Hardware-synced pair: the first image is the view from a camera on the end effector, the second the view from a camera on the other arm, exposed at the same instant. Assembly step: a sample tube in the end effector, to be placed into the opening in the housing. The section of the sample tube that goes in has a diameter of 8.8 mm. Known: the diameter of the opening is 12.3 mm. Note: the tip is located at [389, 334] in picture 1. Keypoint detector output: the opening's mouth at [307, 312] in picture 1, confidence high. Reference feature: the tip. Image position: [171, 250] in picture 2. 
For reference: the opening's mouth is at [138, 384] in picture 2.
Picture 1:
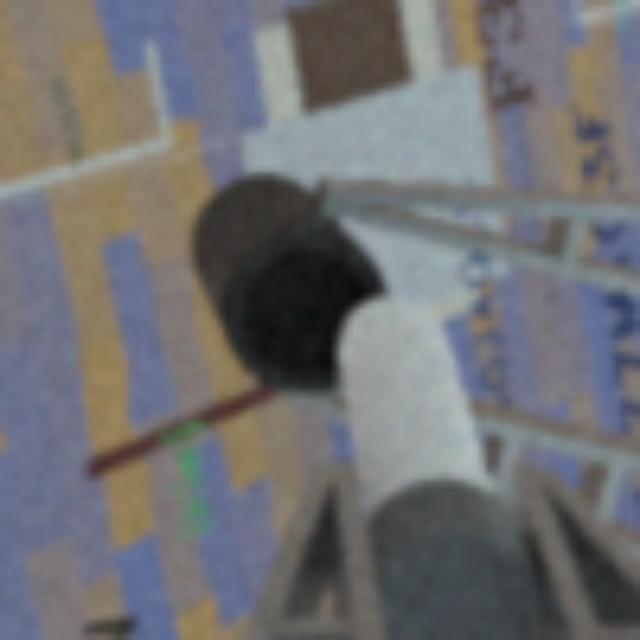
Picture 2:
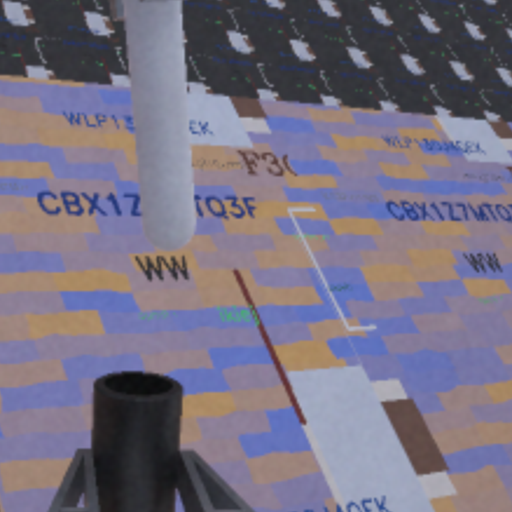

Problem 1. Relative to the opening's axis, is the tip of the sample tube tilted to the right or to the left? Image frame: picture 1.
right

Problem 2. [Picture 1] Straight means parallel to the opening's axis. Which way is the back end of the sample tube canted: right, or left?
It's canted left.
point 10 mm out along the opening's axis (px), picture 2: [140, 329]
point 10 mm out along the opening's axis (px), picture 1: [322, 335]
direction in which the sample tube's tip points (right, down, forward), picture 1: [0.01, -0.31, 0.95]

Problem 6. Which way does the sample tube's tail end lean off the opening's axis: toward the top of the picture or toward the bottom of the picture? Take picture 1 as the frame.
down

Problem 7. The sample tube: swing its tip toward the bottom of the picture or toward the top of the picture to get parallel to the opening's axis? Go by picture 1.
down

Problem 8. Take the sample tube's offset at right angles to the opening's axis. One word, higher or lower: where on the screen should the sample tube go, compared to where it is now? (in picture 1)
lower
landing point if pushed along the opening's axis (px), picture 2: [162, 389]
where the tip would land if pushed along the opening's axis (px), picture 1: [345, 278]
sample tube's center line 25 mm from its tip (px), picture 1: [415, 444]
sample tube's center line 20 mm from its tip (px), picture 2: [161, 124]

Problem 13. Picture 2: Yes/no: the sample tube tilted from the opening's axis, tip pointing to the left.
no

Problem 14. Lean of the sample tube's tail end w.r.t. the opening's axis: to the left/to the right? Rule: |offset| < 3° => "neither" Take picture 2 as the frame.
left
